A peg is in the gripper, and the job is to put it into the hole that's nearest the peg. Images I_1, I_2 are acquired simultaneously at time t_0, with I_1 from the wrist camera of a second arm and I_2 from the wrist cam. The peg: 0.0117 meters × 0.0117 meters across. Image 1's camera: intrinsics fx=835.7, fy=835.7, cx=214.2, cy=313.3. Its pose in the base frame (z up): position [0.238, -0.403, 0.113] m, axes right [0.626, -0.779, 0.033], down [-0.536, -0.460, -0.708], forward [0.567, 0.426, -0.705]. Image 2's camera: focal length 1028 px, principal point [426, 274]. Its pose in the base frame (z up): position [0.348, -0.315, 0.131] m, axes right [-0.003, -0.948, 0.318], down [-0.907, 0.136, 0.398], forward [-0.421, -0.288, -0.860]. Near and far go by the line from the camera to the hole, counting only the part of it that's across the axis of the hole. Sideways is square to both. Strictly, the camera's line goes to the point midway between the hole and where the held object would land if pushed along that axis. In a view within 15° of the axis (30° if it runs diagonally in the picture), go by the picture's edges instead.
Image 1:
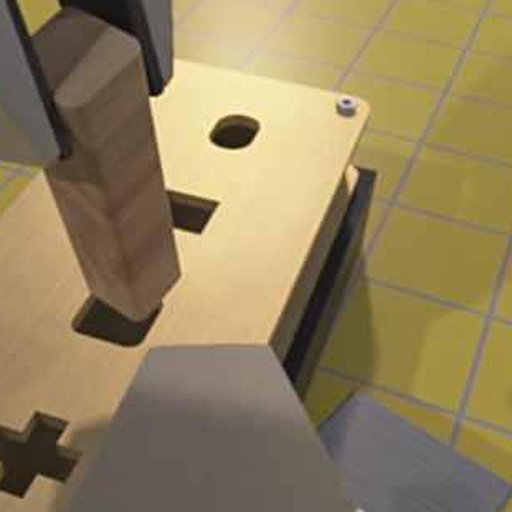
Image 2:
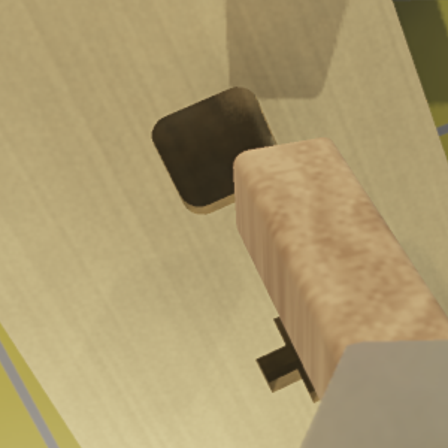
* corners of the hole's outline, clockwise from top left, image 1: [99, 280], [168, 299], [137, 351], [65, 330]

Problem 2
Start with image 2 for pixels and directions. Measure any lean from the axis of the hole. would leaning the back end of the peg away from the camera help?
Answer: no

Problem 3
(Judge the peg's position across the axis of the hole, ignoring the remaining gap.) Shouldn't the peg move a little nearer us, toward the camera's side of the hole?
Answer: Yes

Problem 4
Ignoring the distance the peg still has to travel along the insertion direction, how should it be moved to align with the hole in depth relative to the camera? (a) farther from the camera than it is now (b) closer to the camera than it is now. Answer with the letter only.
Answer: b
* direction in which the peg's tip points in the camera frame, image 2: [-0.41, -0.62, 0.67]
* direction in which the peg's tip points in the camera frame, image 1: [0.06, 0.47, 0.88]
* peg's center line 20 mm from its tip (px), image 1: [114, 208]
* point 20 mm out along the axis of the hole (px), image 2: [248, 209]
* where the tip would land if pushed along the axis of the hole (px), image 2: [265, 154]
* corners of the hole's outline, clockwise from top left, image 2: [144, 125], [249, 80], [291, 177], [192, 221]
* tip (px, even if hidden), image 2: [284, 184]

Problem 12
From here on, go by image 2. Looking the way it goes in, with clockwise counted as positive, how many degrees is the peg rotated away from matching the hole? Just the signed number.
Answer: +17

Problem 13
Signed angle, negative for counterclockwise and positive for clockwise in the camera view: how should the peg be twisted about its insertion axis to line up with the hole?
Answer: -17°
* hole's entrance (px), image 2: [220, 152]

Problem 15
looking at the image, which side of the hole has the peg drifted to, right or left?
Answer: right
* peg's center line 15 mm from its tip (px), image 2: [330, 267]
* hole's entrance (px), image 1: [117, 314]
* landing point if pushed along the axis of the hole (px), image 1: [137, 331]
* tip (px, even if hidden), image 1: [135, 281]

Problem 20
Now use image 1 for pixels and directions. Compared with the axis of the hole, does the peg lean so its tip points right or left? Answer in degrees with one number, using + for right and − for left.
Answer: 7
